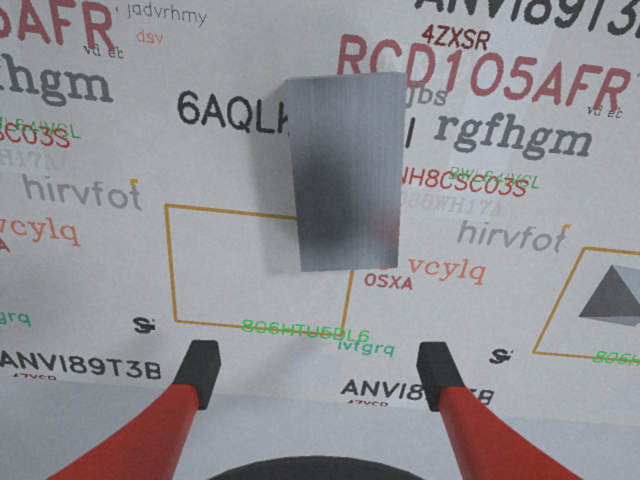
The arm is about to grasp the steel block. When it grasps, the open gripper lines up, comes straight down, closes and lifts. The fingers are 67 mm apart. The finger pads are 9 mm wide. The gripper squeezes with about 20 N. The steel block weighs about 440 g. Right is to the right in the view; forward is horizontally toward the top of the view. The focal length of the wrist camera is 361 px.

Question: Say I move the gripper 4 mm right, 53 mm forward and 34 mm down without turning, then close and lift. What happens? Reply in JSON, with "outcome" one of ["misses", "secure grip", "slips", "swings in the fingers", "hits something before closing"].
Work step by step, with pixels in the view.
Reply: Open fingertips: (238, 172) and (424, 174)
Their height above the table: 17 mm
Way in: clear.
The fingers overlap it by 4 mm from their tips.
Width at the pads: 38 mm
Once gripped, the pads press on it head-on.
Weight: about 440 g
Center of mass: (345, 176), 3 mm horizontally from the middle of where it's gripped
The pads can hold that.
Answer: {"outcome": "secure grip"}

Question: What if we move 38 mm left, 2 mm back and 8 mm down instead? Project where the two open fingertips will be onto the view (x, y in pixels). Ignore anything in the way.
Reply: (122, 340) and (307, 341)

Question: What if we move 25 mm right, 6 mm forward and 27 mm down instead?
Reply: (297, 291) and (465, 293)

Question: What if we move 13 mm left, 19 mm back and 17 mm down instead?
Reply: (204, 356) and (369, 357)

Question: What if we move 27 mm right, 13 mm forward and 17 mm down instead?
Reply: (300, 293) and (483, 294)

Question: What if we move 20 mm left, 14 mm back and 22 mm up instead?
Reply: (142, 440) and (364, 442)

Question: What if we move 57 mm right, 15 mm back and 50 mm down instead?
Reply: (367, 301) and (506, 302)

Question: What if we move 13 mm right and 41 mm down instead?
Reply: (272, 285) and (424, 286)
